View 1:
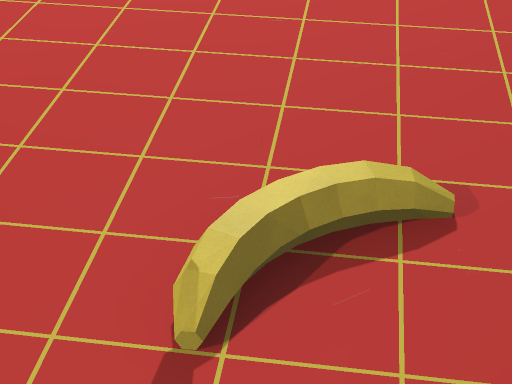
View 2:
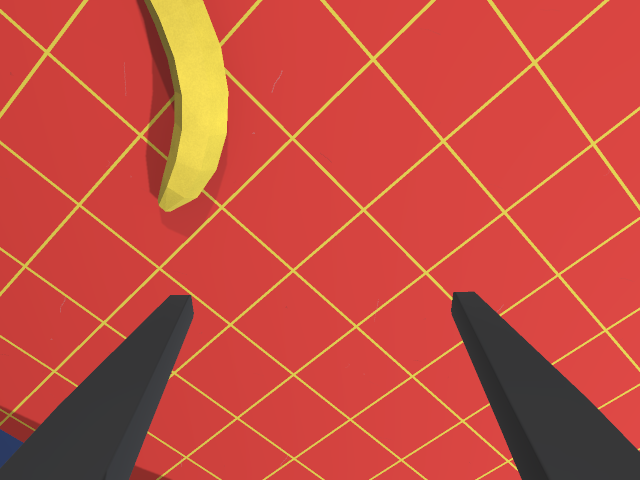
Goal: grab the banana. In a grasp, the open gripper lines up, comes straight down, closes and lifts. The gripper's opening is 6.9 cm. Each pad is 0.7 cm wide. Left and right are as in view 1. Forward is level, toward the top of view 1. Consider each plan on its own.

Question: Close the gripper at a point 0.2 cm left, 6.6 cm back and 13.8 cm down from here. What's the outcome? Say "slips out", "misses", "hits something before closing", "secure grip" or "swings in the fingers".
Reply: secure grip

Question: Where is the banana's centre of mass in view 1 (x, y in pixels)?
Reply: (298, 222)

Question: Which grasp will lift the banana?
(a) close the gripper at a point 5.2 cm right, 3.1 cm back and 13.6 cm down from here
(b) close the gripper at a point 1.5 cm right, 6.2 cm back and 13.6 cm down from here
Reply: (b)

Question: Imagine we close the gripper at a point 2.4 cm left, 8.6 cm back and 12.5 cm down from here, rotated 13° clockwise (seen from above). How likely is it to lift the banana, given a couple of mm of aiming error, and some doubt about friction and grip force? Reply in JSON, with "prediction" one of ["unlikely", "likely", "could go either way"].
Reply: {"prediction": "unlikely"}

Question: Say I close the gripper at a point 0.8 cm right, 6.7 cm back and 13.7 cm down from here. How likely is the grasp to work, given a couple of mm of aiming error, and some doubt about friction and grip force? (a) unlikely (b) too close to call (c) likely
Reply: c
